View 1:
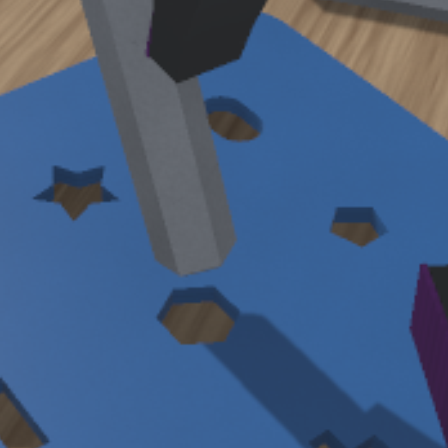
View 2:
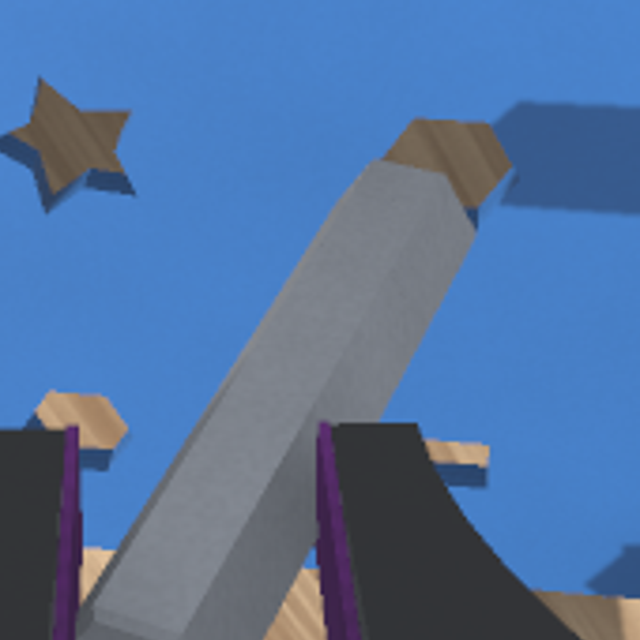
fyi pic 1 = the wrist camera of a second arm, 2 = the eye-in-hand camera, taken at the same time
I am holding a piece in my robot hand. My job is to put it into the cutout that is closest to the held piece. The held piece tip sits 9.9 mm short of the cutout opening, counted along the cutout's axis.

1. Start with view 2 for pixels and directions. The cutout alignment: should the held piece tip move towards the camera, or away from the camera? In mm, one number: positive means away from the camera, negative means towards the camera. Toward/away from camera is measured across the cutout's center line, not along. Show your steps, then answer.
View 2: leading end at [408, 213], cutout at [446, 174]
View 1: leading end at [197, 253], cutout at [198, 314]
Let g be the gap along the axis, d the offset away from view 2's camera, and s the offset to the right in view 2
s ≈ -3.2 mm
In view 2 it looks 3.5 mm out along the axis: 0.52 g + 0.85 d + 0.01 s = 3.5
In view 1 it looks 9.3 mm out along the axis: 0.66 g - 0.5 d - 0.56 s = 9.3
Solving: g = 9.9 mm, d = -1.9 mm
Answer: 1.9

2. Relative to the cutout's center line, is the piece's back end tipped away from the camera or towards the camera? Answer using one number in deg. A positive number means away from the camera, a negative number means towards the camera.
4

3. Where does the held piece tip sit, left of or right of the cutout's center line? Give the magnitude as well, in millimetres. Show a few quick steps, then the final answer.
Leading end at [408, 213], cutout at [446, 174]
Gap along the axis ≈ 9.9 mm
Pushed straight in, it lands at [411, 155]
Its miss has a component of 34.9 px left
Scale that way ≈ 10.94 px/mm
Offset = 34.9 / 10.94 = 3.2 mm
Answer: 3.2 mm left

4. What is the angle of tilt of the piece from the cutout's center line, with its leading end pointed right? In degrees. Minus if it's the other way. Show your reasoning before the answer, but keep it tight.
Leading end at [408, 213]
50 mm back along its center line: [172, 619]
If it were straight, that would be at [387, 620]
The difference has a component of 218.3 px left
At about 14.88 px/mm, that's 218.3 / 14.88 = 14.7 mm
Its back end leans asin(14.7 / 50) = 17° that way, so its leading end points right
Answer: 17
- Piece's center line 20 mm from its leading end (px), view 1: [167, 142]
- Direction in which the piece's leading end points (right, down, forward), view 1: [0.24, 0.85, 0.47]
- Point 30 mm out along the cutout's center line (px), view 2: [441, 370]
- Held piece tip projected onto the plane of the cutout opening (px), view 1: [194, 297]

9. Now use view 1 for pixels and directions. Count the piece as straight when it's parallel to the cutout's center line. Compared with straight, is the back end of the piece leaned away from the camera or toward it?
Away from the camera
